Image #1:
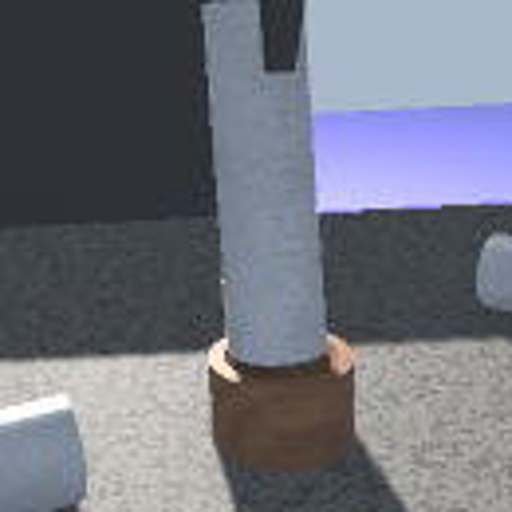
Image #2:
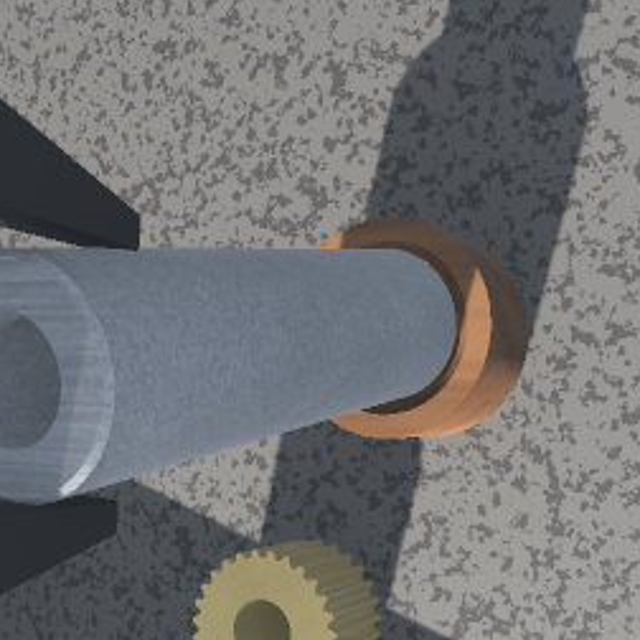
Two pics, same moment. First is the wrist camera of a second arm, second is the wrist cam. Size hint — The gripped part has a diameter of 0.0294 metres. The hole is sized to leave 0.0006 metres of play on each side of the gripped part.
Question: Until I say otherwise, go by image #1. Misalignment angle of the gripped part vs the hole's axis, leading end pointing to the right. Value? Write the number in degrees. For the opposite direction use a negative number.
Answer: 3
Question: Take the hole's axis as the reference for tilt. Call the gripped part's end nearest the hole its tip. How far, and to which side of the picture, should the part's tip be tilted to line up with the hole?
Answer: 3° to the left
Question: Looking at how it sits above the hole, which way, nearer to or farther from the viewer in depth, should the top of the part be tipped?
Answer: Toward the viewer
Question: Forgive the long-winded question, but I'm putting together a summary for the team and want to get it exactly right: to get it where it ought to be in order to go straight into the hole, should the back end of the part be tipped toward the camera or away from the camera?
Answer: Toward
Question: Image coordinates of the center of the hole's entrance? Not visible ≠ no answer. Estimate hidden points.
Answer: x=280, y=355
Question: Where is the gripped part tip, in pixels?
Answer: x=277, y=349
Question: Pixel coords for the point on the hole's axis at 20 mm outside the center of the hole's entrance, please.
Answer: x=279, y=293
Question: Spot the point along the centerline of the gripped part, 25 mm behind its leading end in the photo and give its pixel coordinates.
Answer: x=272, y=268
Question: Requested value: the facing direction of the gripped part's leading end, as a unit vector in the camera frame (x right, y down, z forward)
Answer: [0.08, 0.99, 0.10]
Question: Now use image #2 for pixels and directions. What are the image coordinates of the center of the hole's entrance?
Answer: x=384, y=328
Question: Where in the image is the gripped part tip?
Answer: x=385, y=324
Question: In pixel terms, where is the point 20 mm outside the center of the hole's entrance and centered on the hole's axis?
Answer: x=341, y=320
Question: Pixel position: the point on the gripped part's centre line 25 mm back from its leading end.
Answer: x=327, y=333
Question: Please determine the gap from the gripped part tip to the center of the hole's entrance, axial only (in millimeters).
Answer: 2.1
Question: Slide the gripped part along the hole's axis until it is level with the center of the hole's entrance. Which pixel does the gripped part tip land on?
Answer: x=390, y=325
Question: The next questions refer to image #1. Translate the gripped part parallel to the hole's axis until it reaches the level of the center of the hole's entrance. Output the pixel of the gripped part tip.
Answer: x=278, y=356
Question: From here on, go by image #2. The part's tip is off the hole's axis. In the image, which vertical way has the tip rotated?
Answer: Up
